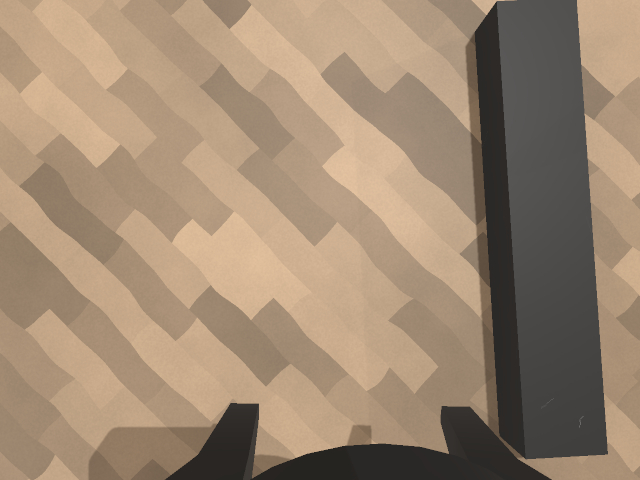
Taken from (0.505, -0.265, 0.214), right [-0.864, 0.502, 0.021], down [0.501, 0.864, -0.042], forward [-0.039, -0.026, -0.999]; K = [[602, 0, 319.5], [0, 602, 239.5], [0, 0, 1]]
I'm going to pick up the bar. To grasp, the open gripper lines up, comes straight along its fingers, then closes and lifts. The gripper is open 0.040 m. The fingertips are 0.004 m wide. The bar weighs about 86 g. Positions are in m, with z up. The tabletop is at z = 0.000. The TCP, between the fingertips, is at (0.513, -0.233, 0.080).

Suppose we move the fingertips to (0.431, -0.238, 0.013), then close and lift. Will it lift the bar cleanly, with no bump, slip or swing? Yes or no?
Yes

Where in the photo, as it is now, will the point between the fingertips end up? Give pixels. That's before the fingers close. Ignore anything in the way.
(539, 225)
